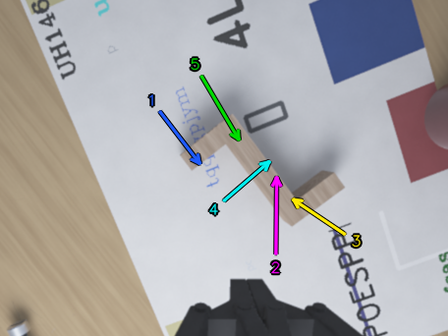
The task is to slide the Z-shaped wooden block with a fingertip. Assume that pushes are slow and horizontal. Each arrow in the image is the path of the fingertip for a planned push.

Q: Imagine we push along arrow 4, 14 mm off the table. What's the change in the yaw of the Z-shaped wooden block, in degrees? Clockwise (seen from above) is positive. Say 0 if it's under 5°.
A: 0
